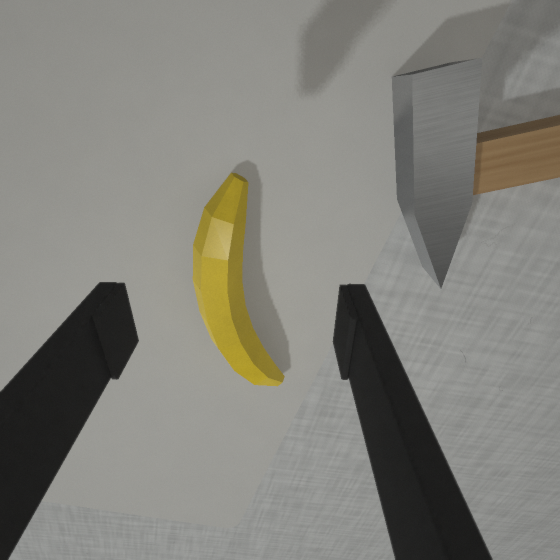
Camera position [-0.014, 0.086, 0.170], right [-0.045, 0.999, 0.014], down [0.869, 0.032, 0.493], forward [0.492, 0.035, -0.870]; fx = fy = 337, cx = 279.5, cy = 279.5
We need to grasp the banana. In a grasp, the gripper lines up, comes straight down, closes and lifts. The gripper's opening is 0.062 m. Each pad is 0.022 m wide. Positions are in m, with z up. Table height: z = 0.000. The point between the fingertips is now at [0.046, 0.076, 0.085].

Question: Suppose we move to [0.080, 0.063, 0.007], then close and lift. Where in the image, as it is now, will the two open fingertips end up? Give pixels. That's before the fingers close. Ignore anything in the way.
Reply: [170, 280] and [282, 281]

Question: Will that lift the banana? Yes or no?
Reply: Yes
